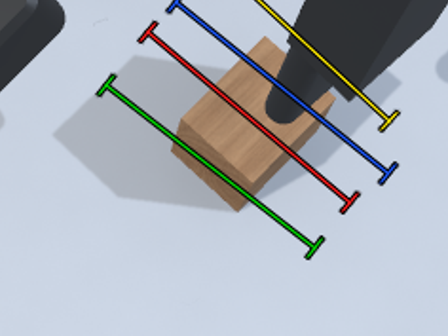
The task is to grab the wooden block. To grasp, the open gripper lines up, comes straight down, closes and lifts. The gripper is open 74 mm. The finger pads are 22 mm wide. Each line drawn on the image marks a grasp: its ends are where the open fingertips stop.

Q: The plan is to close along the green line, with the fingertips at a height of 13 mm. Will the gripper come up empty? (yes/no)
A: no
